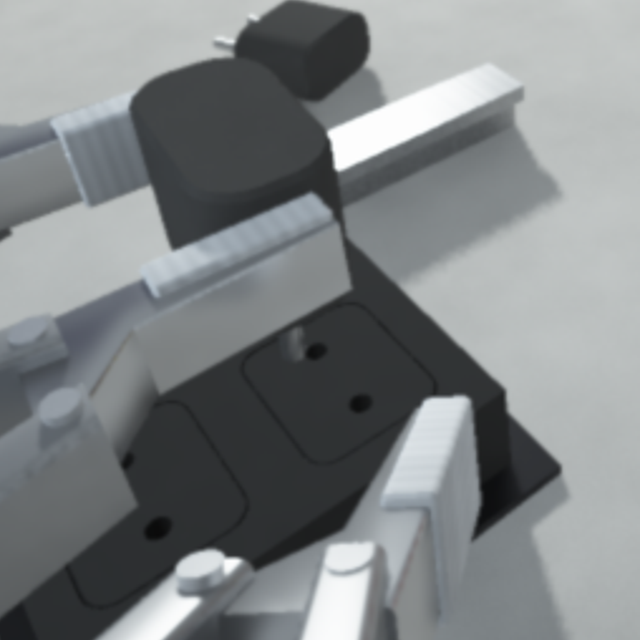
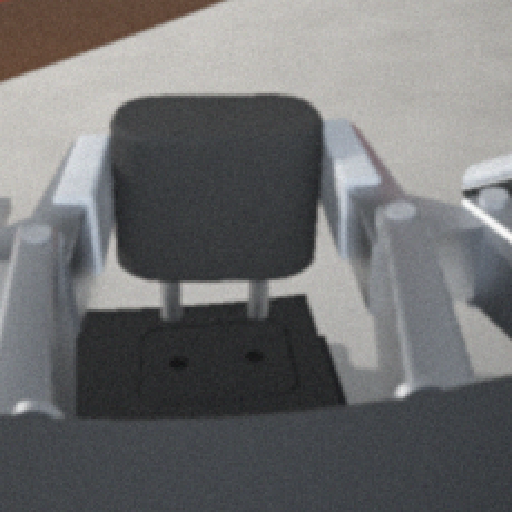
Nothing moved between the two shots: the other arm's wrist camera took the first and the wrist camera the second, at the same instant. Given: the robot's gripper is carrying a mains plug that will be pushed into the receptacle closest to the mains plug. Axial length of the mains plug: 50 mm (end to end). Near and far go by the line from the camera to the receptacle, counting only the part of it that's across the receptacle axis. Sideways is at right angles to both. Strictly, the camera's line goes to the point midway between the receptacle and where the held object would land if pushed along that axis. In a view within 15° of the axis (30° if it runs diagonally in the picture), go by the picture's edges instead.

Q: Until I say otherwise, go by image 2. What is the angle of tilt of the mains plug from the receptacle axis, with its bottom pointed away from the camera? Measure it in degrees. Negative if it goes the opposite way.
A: -1
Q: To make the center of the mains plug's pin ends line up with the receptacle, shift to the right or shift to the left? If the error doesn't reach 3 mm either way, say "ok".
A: ok
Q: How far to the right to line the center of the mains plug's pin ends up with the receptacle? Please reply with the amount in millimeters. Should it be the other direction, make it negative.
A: -0.1
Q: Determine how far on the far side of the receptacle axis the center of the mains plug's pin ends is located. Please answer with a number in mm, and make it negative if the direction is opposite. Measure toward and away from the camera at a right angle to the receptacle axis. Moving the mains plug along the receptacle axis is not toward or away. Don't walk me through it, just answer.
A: -10.2
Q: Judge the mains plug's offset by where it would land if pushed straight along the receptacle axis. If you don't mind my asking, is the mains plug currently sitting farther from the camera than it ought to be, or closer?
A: closer
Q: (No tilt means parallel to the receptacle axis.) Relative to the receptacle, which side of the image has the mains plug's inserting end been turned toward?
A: Left
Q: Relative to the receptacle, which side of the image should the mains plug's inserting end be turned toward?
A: Right
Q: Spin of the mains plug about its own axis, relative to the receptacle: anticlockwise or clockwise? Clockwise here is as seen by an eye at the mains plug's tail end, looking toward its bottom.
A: clockwise
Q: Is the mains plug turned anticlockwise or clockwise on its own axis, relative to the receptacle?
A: clockwise
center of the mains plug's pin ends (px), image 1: (273, 323)
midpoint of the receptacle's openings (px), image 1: (337, 376)
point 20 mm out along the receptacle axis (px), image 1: (323, 309)
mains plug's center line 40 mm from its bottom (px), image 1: (237, 163)
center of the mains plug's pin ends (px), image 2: (214, 316)
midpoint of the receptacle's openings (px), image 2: (216, 360)
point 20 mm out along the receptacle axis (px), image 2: (213, 300)
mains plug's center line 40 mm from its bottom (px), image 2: (216, 158)
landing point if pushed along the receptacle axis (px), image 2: (218, 387)
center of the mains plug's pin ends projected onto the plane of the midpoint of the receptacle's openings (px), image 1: (294, 401)
